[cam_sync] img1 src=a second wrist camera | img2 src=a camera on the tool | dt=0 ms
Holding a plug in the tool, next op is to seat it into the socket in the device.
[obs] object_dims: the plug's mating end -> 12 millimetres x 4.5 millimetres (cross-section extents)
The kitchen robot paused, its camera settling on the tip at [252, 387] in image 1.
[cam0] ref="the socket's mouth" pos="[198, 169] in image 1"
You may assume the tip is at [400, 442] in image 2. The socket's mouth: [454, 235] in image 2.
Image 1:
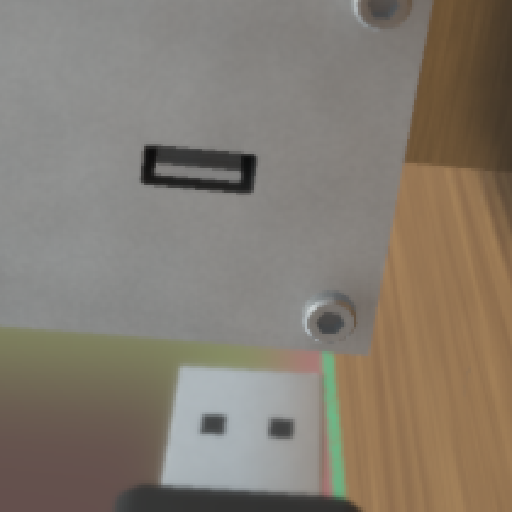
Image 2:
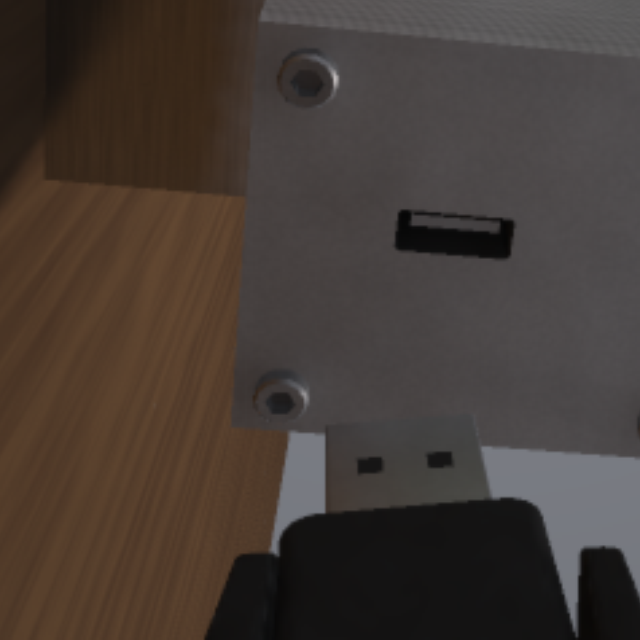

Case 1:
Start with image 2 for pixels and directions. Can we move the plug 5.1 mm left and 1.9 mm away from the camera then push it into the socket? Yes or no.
No. That move goes the wrong way. Swing the plug's back end 5° left and 8° away from the camera, pivoting on its tip. Twist it 6° clockwise, as seen from its back end. Shift the plug 5.1 mm right and 1.9 mm away from the camera. Then guide it straight in.
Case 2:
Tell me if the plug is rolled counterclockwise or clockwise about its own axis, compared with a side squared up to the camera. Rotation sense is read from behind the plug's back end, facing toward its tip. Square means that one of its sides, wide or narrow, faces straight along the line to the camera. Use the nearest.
clockwise
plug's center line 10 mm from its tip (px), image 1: [243, 495]
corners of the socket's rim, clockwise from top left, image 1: [143, 144], [258, 154], [252, 194], [140, 184]
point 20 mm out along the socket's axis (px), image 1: [194, 281]
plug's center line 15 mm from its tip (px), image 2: [415, 580]
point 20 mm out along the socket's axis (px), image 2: [459, 362]
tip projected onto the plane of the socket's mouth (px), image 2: [407, 219]
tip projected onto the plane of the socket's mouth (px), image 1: [244, 184]
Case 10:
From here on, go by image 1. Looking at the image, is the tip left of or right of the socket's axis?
right
